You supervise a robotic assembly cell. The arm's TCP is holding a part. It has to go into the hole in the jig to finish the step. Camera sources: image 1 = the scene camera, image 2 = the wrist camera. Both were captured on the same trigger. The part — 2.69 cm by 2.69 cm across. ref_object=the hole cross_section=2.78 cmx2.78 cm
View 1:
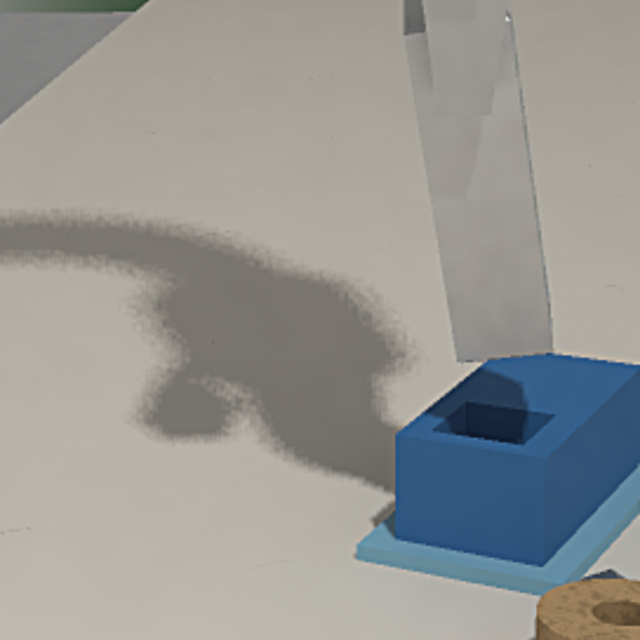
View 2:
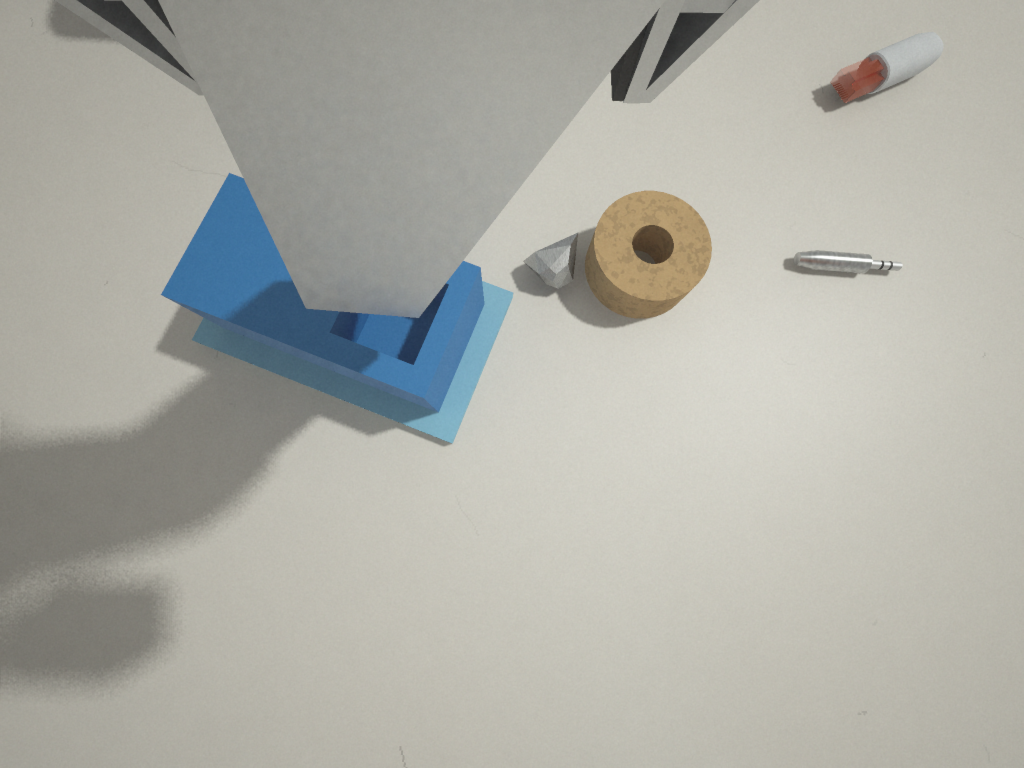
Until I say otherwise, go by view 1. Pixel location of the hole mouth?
(494, 422)
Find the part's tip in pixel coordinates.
(504, 333)
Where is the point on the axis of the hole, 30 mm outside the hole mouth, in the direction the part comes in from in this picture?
(495, 326)
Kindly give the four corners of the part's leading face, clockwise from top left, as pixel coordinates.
(460, 314), (546, 304), (549, 353), (461, 363)
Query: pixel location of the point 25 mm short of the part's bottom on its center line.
(493, 263)
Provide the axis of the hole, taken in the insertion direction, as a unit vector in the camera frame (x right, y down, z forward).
[0.07, 0.95, 0.31]
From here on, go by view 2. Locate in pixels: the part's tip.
(366, 261)
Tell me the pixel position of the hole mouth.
(390, 308)
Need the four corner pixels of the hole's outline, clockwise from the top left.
(367, 253), (449, 284), (413, 365), (329, 332)
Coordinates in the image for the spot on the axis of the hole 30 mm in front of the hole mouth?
(362, 267)
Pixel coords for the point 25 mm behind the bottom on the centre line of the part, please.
(369, 227)
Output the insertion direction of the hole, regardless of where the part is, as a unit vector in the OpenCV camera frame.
[-0.02, 0.19, 0.98]
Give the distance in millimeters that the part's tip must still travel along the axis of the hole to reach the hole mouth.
27.9 mm
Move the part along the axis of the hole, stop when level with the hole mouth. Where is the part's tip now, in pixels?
(391, 300)
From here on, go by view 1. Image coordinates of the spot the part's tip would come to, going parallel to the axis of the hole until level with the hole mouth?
(502, 423)
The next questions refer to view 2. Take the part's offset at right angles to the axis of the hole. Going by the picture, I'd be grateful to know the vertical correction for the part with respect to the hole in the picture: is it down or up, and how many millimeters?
Down, 2.4 mm
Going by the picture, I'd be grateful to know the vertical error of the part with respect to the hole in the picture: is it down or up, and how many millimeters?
Up, 2.4 mm
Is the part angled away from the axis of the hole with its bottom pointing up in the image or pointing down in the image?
up
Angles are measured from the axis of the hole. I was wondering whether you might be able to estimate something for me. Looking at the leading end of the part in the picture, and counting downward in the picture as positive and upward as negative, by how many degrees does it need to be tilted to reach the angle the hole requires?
+8°
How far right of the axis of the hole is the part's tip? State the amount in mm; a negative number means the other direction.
0.3
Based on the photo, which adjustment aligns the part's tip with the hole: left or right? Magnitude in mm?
0.3 mm left
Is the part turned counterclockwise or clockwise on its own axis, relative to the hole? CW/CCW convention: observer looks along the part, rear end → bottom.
counterclockwise
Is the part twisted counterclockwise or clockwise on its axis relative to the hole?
counterclockwise
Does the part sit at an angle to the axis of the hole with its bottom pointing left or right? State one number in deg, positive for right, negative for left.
-17
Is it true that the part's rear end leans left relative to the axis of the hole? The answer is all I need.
no
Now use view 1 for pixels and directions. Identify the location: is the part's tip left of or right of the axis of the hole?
right
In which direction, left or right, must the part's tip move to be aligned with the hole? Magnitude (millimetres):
2.4 mm left
